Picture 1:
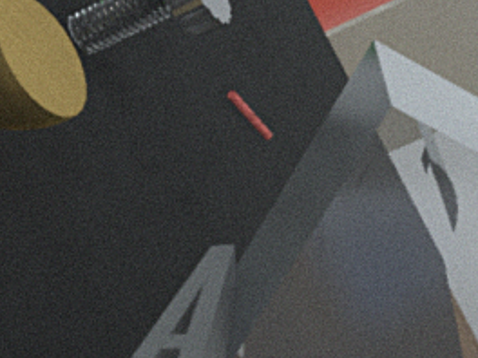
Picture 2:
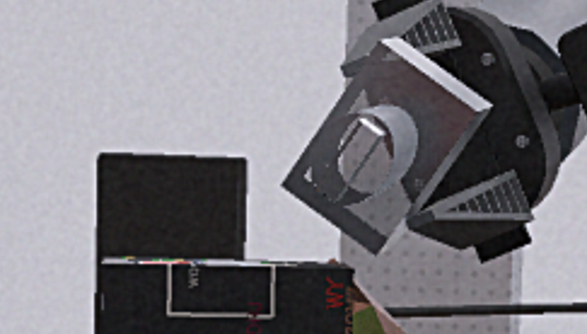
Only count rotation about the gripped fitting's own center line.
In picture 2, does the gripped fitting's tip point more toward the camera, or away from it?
toward
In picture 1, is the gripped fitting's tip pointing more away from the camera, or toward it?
away
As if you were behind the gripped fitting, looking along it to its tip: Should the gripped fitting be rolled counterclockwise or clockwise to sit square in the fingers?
counterclockwise
